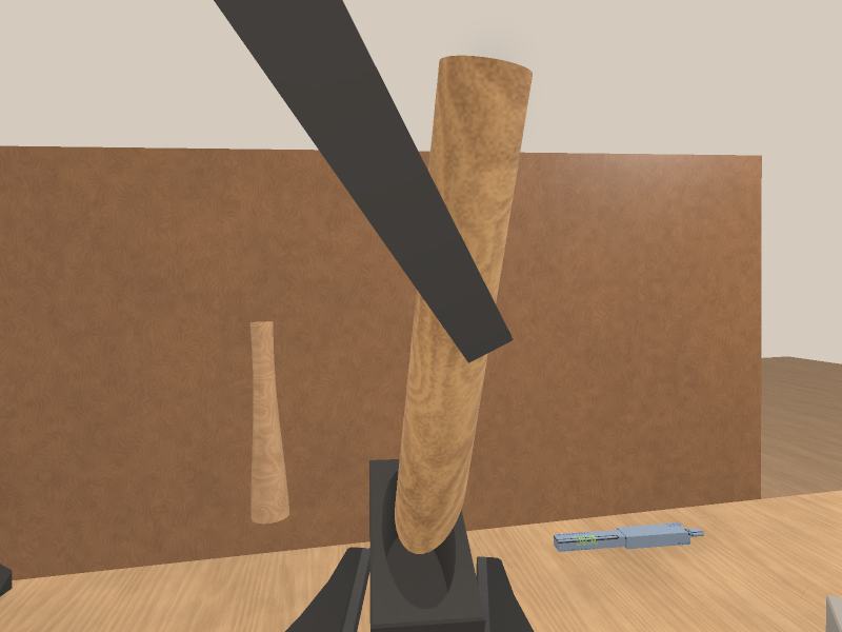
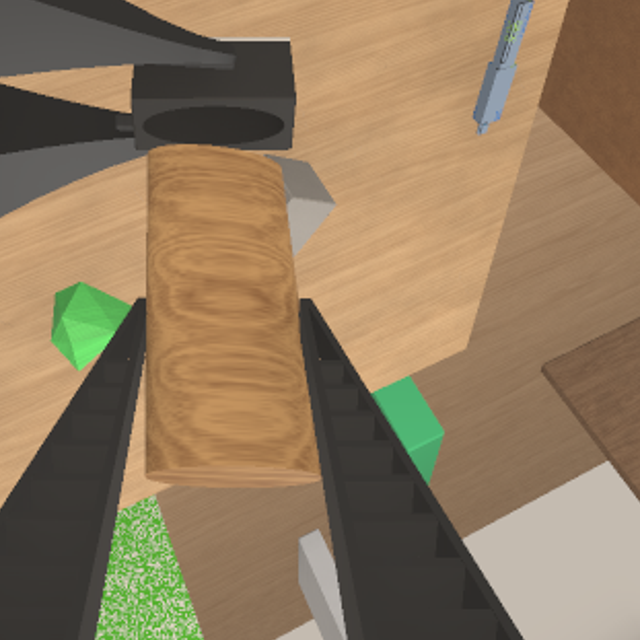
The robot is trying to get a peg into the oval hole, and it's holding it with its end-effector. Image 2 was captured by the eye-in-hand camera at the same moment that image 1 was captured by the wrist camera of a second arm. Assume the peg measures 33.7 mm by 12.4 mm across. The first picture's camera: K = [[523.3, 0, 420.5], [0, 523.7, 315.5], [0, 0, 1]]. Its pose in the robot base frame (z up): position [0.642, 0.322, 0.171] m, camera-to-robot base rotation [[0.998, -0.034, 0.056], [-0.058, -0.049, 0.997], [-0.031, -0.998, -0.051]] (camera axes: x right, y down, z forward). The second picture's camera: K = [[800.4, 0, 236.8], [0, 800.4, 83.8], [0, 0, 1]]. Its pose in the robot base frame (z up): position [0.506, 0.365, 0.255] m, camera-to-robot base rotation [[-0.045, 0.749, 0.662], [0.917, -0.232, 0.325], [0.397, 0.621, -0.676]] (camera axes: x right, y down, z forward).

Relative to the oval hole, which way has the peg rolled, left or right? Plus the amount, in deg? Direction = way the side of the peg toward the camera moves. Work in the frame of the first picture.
16° left

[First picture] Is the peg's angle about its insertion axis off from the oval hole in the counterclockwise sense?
No.

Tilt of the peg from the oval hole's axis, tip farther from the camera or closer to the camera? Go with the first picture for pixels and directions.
Closer

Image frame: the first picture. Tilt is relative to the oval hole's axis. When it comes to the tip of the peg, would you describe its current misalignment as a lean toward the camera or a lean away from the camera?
Toward

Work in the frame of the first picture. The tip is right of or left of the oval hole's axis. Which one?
Right

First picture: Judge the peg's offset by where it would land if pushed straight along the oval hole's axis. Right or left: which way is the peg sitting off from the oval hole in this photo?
right

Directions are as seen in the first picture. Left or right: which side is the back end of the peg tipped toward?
Right

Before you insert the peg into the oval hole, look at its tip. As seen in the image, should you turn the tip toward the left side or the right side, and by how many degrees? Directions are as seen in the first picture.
The right side, 4 degrees

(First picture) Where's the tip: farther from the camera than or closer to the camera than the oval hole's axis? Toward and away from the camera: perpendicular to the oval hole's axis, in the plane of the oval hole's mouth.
Farther

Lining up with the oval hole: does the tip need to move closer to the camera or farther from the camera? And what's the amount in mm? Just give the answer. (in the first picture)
1 mm closer

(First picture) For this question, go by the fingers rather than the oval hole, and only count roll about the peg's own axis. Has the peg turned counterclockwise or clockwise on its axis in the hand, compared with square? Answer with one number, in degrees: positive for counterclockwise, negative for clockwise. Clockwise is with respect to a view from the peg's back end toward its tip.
-17
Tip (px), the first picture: (432, 485)
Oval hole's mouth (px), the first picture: (417, 525)
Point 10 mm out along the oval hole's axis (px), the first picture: (419, 485)
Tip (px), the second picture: (215, 162)
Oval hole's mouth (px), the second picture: (213, 126)
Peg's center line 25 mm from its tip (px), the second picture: (221, 253)
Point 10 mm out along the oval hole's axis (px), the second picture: (213, 156)
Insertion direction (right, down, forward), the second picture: [-0.02, -0.69, 0.73]
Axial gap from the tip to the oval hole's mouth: 10 mm
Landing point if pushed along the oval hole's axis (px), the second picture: (215, 133)
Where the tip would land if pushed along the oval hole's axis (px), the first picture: (431, 522)

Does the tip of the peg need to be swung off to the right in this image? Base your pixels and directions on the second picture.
Yes.

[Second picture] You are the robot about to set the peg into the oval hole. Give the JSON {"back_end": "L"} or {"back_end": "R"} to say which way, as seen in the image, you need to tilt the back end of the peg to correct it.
{"back_end": "L"}
